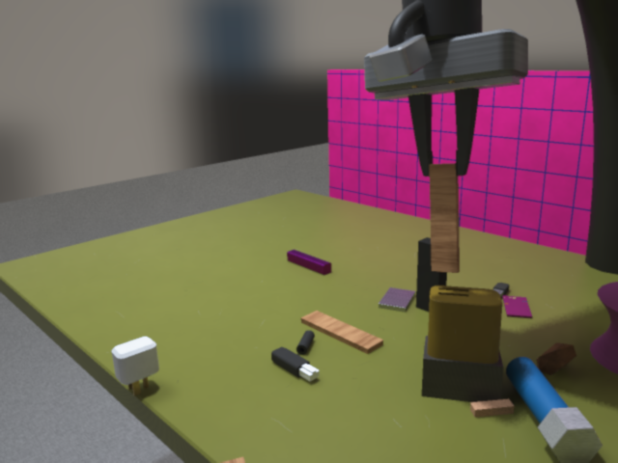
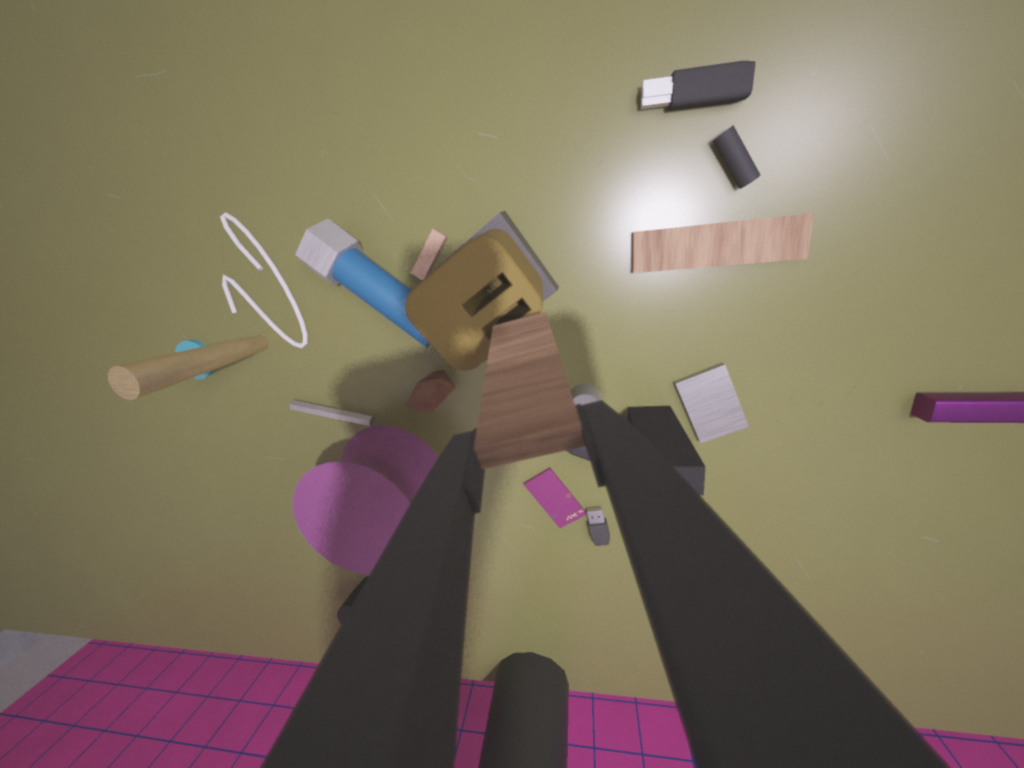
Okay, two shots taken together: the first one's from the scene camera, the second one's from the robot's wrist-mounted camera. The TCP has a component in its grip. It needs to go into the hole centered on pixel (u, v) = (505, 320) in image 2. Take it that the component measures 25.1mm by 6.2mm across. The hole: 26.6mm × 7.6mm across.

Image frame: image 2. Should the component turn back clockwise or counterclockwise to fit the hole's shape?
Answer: counterclockwise
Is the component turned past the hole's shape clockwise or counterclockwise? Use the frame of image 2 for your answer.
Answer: clockwise
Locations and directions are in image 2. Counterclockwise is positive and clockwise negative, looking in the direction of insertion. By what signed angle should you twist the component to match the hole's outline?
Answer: +23.0°
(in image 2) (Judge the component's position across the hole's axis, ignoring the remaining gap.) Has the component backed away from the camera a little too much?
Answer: No
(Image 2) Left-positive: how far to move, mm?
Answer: 7.7 mm
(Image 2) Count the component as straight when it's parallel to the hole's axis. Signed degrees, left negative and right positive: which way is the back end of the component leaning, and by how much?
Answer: +4.1°
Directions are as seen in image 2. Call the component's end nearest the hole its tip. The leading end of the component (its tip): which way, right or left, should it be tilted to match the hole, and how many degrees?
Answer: Right, 4.1°
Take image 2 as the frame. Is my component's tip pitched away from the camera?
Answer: Yes.
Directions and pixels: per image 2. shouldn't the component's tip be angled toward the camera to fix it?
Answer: yes
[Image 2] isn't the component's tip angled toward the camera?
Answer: no
